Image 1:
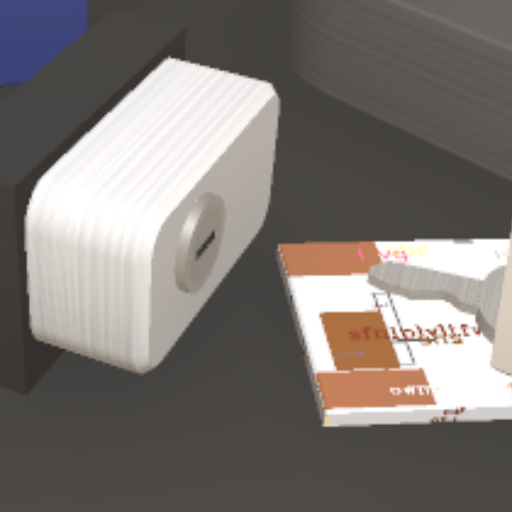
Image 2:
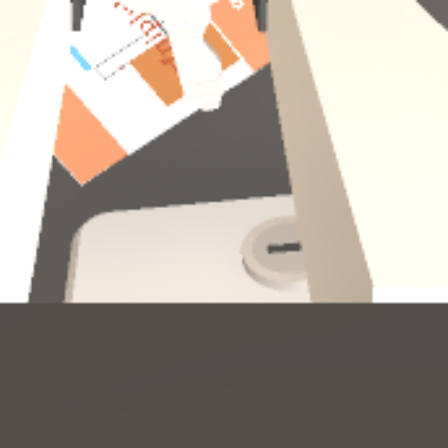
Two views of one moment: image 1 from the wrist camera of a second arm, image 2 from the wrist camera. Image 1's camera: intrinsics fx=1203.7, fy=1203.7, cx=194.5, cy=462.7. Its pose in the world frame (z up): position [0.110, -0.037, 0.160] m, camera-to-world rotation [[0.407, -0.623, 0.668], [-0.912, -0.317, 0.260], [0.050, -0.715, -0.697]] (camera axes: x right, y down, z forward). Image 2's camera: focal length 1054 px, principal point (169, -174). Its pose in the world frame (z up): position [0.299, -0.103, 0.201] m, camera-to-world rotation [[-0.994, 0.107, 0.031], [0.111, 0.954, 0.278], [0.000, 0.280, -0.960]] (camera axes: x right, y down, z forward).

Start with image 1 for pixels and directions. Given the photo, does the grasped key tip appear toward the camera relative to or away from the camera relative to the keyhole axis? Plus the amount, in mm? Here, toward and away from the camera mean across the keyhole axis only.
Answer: 13 mm away
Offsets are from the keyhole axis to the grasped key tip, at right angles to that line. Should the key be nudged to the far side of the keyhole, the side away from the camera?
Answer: No
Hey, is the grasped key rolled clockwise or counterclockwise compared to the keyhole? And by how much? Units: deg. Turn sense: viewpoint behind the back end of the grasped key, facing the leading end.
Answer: 0 degrees
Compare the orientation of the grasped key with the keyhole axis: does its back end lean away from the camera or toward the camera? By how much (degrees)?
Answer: 6 degrees away
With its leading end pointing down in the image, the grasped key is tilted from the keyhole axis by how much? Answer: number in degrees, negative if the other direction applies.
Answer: +4
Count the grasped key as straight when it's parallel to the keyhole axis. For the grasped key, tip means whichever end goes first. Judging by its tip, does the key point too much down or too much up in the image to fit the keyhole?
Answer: down
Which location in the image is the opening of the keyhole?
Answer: (205, 245)
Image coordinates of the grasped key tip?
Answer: (368, 274)
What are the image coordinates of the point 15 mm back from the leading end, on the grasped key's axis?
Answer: (445, 290)
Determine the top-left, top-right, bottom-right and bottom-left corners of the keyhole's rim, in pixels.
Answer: (215, 228), (214, 238), (195, 262), (196, 251)
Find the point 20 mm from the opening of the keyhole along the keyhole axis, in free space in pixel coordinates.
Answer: (303, 273)
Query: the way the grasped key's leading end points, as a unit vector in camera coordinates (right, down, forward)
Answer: [-0.95, -0.24, 0.18]
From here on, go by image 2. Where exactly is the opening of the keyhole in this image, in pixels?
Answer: (290, 247)
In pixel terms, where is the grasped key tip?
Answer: (211, 106)
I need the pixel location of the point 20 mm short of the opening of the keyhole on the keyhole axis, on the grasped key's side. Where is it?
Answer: (282, 158)
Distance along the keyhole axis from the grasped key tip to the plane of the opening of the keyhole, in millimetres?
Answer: 30 mm
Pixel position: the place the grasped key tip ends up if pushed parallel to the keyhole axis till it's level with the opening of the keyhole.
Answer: (226, 238)
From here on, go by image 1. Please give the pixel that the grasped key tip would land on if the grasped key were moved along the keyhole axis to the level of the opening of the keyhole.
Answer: (228, 233)
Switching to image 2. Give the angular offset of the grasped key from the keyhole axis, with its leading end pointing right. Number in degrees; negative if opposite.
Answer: +7
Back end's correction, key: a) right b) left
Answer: a
